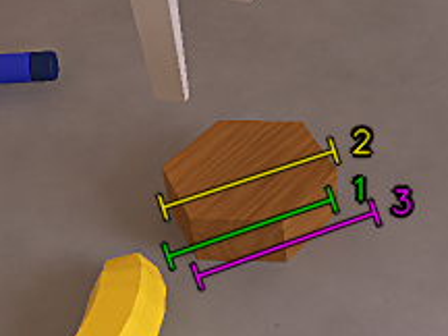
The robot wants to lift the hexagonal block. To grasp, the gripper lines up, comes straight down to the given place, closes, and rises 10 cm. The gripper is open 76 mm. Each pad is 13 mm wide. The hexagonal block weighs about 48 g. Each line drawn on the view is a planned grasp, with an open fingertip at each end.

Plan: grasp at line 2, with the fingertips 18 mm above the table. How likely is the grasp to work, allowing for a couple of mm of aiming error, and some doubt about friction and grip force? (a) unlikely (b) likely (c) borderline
b
